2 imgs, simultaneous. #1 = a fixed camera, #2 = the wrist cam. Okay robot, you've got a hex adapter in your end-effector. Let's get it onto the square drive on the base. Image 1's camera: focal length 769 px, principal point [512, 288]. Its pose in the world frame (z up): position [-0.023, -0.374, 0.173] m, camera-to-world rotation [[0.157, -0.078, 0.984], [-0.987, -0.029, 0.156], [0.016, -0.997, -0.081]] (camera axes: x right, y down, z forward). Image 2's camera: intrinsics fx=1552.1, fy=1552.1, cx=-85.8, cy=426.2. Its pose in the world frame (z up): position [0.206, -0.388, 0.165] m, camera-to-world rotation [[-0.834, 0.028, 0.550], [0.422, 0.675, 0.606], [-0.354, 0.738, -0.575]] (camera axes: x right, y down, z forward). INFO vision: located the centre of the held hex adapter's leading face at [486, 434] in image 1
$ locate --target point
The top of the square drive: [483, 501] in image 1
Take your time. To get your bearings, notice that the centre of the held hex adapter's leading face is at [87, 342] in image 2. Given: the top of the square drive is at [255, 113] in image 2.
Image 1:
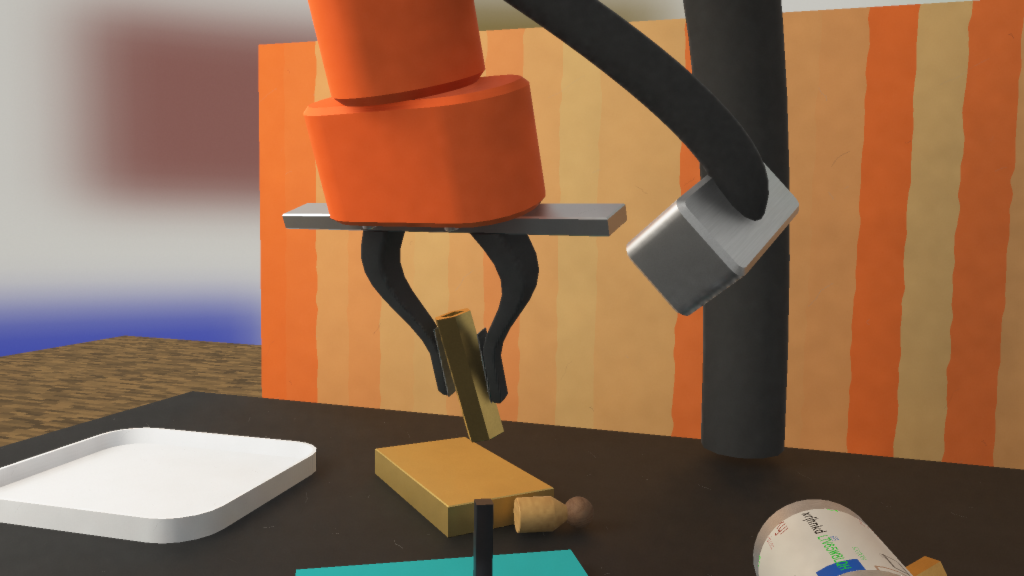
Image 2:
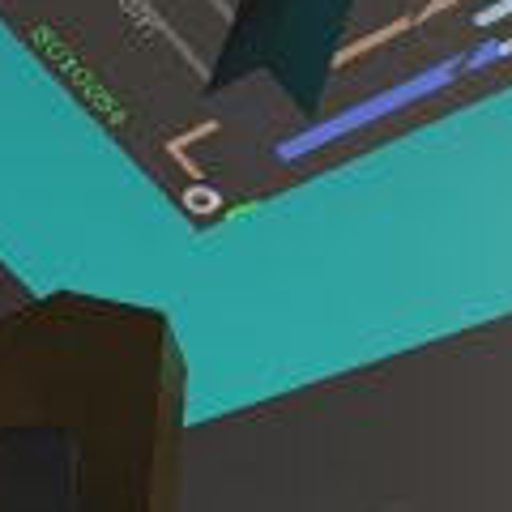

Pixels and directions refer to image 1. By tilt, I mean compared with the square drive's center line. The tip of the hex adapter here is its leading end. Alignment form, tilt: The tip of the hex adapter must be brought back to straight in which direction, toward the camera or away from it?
The tip must be brought back 3° toward the camera.

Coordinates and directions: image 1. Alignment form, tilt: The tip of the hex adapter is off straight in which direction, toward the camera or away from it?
The tip is off straight by 3° away from the camera.

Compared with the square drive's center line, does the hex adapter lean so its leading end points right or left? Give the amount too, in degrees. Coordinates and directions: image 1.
right, 16°

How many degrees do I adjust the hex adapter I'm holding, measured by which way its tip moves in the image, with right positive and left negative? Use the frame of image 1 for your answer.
-16°

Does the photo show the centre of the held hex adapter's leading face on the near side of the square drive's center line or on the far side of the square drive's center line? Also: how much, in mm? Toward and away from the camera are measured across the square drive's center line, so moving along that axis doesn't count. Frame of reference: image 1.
far side, 6.9 mm

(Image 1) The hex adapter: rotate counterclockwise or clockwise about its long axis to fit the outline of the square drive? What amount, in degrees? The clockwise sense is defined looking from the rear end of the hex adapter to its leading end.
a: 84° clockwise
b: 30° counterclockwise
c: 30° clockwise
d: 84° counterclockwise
c
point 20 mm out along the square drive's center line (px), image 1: [484, 448]
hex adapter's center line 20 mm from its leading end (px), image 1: [472, 384]
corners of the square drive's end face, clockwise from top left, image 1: [473, 499], [490, 498], [493, 504], [476, 505]
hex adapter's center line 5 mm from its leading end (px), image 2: [80, 405]
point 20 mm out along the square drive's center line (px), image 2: [188, 296]
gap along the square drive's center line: 23.3 mm
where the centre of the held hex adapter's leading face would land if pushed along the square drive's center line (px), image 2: [174, 132]
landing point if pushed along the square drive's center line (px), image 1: [485, 495]

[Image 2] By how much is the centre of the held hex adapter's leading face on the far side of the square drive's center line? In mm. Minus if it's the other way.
4.4
